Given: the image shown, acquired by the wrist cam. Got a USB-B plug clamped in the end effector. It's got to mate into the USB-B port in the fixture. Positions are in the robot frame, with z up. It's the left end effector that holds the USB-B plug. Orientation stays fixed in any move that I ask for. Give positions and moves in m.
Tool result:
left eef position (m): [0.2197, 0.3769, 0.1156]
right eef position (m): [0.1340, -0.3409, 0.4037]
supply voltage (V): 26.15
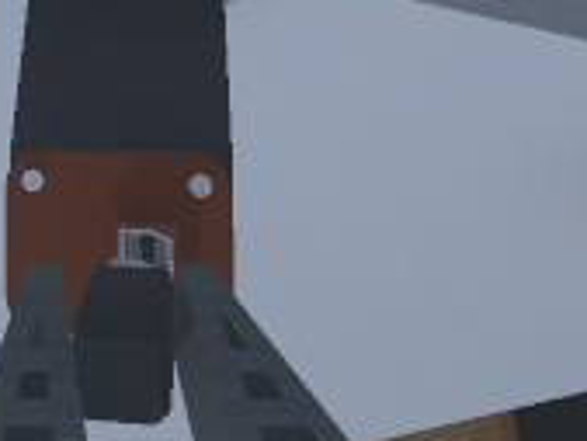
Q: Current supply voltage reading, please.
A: 26.15 V

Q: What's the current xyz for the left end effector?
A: [0.2197, 0.3769, 0.1156]
